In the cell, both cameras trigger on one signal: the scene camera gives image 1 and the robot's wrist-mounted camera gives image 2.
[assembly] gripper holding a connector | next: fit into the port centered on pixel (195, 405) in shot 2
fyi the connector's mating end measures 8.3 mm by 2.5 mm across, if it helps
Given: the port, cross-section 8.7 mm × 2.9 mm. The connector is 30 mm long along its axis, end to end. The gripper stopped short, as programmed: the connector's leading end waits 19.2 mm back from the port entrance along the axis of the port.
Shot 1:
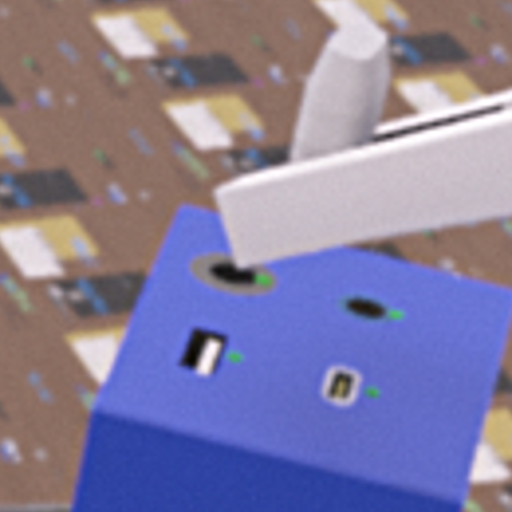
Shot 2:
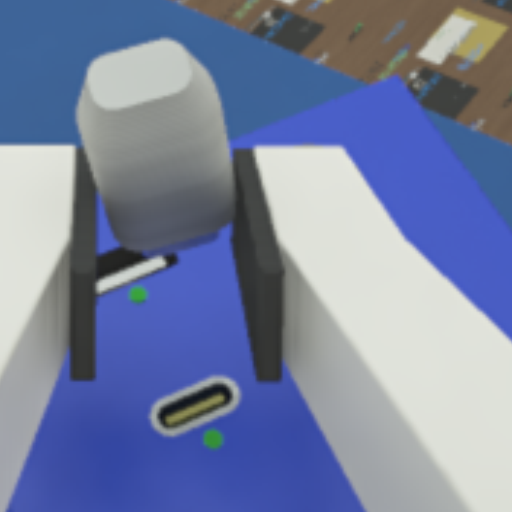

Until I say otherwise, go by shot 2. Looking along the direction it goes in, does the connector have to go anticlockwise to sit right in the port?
Yes
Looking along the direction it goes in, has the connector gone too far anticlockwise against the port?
No
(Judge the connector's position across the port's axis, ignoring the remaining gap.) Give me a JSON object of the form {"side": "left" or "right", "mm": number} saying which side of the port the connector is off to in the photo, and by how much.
{"side": "left", "mm": 1.4}
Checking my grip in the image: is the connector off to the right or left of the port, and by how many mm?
Left, 1.4 mm
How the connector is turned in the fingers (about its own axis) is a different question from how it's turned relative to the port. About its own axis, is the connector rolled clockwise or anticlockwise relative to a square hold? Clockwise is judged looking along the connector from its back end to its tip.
Anticlockwise
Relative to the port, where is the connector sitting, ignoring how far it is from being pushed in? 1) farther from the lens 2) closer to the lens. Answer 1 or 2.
1
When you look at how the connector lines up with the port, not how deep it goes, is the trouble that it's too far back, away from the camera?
Yes
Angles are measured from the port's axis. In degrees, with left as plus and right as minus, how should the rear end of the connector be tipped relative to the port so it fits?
-7°
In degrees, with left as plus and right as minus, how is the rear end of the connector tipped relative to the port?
+7°
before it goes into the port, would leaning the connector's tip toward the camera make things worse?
no
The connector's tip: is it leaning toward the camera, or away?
away
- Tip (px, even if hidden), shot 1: [312, 235]
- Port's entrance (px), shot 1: [341, 386]
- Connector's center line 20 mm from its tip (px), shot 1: [342, 108]
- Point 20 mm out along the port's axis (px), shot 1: [372, 254]
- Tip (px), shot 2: [180, 240]
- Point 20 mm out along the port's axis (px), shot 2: [195, 312]
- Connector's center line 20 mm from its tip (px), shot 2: [154, 137]
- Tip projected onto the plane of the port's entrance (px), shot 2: [181, 333]
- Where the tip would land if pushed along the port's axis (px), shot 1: [283, 362]
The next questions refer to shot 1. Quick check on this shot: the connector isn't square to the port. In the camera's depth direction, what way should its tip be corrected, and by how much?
Toward the camera, 7°
